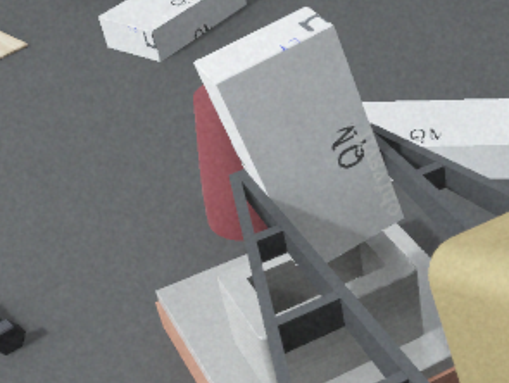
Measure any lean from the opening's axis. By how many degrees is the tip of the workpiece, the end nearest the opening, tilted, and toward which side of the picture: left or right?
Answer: 10.8° to the right
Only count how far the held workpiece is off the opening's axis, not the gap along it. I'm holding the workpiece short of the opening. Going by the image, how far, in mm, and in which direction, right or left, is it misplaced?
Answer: 9.0 mm, right
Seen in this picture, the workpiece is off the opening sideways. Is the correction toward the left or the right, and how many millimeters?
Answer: Toward the left, 9.0 mm
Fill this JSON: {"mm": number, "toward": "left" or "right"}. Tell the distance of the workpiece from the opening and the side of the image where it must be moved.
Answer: {"mm": 9.0, "toward": "left"}
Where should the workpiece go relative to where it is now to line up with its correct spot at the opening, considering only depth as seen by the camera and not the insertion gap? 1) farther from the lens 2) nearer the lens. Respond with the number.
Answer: 2
